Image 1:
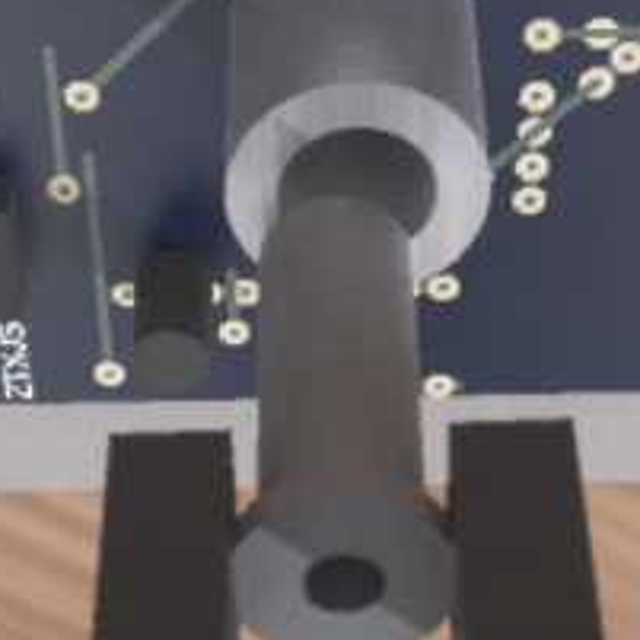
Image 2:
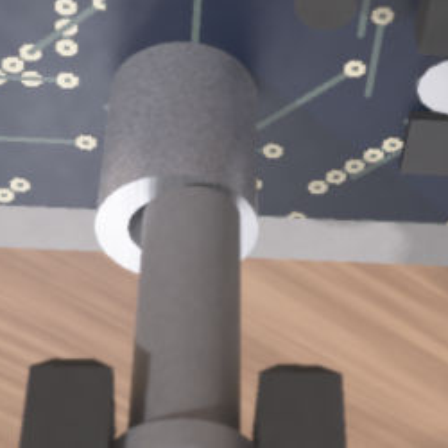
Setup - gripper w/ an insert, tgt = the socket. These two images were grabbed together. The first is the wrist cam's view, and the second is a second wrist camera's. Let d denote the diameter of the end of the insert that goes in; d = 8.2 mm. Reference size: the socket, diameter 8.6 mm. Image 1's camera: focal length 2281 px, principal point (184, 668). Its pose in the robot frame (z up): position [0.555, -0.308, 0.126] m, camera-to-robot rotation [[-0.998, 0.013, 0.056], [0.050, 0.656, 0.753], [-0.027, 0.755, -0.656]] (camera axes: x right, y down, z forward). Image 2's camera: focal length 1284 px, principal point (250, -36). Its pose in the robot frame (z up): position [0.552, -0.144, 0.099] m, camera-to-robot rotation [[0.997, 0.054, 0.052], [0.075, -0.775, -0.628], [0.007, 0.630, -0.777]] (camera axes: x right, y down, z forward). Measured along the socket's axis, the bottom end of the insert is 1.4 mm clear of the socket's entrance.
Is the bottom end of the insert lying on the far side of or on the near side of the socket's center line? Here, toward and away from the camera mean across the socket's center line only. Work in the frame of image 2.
near side
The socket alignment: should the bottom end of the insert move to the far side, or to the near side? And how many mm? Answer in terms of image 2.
3 mm to the far side
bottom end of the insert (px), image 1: (335, 259)
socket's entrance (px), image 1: (357, 194)
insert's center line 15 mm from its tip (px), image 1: (340, 452)
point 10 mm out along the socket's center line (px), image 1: (361, 317)
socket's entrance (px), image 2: (177, 229)
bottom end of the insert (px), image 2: (192, 218)
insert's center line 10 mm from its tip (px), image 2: (188, 319)
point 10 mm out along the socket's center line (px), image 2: (172, 327)
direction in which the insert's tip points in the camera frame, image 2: [-0.01, -0.63, 0.78]
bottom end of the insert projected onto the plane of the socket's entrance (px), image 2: (192, 205)
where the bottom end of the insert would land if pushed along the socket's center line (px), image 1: (334, 242)
